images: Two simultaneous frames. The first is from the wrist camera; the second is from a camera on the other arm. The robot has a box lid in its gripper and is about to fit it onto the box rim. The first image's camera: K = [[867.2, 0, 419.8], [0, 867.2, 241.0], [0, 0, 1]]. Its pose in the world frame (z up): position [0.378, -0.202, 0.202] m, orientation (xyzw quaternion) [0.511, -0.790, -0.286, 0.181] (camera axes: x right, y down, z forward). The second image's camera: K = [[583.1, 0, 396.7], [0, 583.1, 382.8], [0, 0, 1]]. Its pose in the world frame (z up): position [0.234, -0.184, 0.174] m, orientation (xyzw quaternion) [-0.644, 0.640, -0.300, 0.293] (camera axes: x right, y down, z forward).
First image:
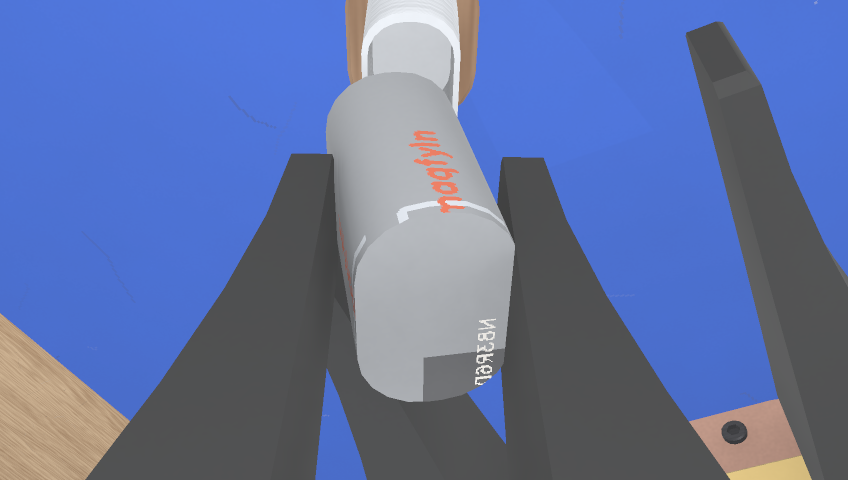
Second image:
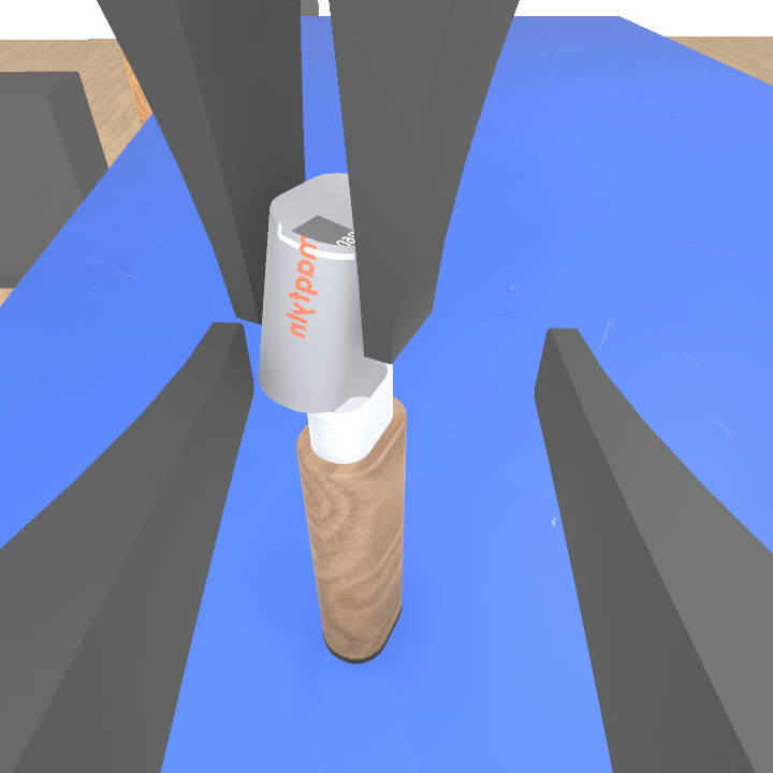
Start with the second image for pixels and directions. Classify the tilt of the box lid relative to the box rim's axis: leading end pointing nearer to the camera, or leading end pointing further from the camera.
Further

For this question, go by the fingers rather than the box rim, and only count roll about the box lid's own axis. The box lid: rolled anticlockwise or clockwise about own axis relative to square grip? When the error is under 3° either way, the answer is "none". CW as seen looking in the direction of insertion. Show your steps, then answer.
Across its leading end, its midline runs from [281, 349] to [359, 387]
Square in the fingers, that would run from [281, 349] to [359, 387]
So it's rolled about 0°
Answer: none

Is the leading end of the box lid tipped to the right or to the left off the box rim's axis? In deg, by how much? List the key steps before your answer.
Leading end at [319, 368]
30 mm back along its center line: [342, 222]
If it were straight, that would be at [305, 217]
The difference has a component of 37.0 px to the right
At about 6.48 px/mm, that's 37.0 / 6.48 = 5.7 mm
Its tail end leans asin(5.7 / 30) = 11° that way, so its leading end points to the left
Answer: Left, 11°

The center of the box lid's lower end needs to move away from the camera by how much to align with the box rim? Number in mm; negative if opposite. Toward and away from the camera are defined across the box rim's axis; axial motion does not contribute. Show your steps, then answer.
The second image: leading end at [319, 368], box rim at [350, 381]
The first image: leading end at [390, 159], box rim at [410, 86]
Let g be the gap along the axis, d the offset away from the second image's camera, and s the offset to the right in the second image
s ≈ -5.8 mm
In the second image it looks 2.8 mm out along the axis: 0.76 g + 0.65 d + 0.02 s = 2.8
In the first image it looks 9.7 mm out along the axis: 0.49 g - 0.72 d - 0.48 s = 9.7
Solving: g = 7.6 mm, d = -4.4 mm
Answer: 4.4

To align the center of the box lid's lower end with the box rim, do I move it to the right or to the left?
Right

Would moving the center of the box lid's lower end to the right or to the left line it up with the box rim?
Right
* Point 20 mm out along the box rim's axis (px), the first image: [407, 170]
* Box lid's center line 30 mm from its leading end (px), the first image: [432, 297]
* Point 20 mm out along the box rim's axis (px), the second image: [346, 297]
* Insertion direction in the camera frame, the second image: [-0.01, 0.76, 0.65]
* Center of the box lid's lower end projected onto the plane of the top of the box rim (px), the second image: [322, 398]
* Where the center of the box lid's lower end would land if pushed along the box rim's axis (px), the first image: [392, 129]
